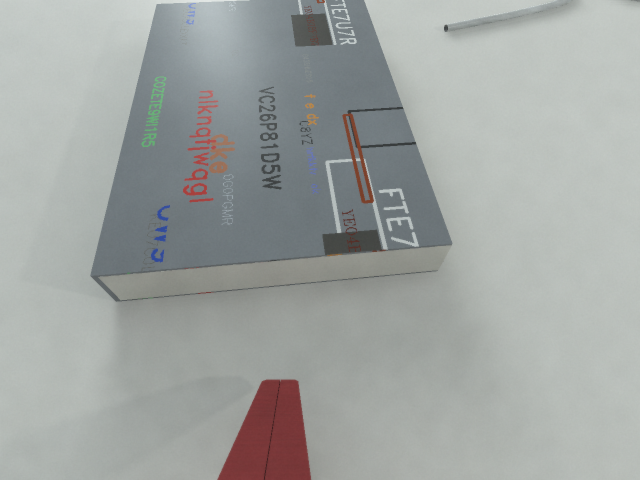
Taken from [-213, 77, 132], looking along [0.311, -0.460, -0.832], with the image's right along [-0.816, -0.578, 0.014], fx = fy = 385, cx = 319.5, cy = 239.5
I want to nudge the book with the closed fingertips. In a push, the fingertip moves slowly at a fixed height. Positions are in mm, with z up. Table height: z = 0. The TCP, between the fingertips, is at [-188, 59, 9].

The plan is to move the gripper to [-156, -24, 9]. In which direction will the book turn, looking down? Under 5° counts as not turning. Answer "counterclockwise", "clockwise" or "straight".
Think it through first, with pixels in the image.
The push goes from [280, 384] to [343, 175].
In the image, it goes mostly up.
The center of mass is at [269, 111].
The push's line passes right of the center of mass.
Pushing up, right of the center of mass, turns it counterclockwise.
Answer: counterclockwise

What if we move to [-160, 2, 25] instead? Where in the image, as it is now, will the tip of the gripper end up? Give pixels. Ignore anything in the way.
[317, 194]

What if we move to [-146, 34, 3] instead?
[239, 266]

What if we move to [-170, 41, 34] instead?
[266, 271]
